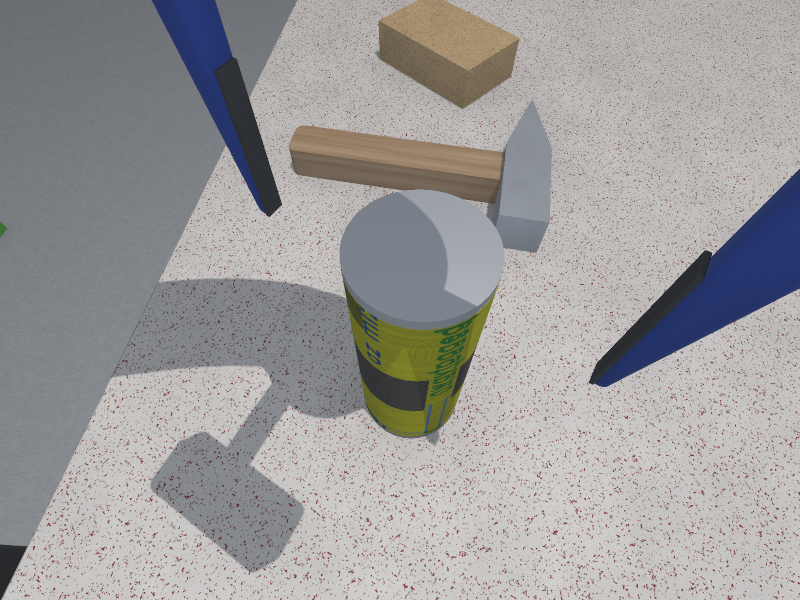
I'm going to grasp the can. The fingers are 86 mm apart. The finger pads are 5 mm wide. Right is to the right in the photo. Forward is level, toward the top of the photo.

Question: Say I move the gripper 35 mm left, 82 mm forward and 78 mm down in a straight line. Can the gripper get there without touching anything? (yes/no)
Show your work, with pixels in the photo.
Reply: Path of the gripper's tip: (417, 283) to (335, 229)
Height above the table: 160 mm to 82 mm
After 49 mm, a finger hits the can at (490, 293).
Answer: no
